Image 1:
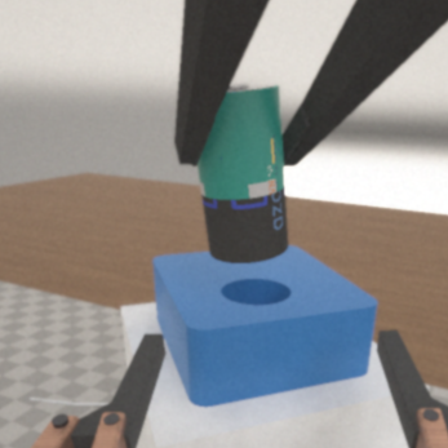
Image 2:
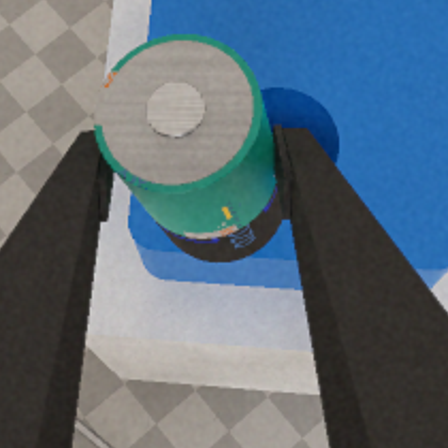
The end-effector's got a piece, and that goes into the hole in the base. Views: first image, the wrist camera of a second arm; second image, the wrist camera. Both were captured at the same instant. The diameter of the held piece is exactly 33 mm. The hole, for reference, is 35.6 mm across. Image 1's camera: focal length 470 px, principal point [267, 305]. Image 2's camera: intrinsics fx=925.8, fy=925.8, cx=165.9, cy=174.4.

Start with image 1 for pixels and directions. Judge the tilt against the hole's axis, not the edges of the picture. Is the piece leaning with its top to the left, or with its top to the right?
Top to the left
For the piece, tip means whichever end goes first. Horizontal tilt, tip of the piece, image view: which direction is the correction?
Left
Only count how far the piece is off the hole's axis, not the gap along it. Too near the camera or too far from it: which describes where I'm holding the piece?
Too near the camera.
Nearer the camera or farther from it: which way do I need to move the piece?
Farther from it.
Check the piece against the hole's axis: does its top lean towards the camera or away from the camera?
Towards
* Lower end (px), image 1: [249, 248]
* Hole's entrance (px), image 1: [256, 291]
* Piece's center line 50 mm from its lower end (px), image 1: [236, 121]
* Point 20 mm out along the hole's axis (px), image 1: [257, 253]
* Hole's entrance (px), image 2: [278, 143]
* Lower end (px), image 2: [221, 199]
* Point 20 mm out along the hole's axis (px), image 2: [281, 116]
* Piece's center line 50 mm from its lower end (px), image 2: [186, 130]
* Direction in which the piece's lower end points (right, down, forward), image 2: [0.20, 0.30, 0.93]
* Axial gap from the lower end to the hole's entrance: 31.7 mm
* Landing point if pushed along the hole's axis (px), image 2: [223, 232]
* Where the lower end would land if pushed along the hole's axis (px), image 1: [248, 317]
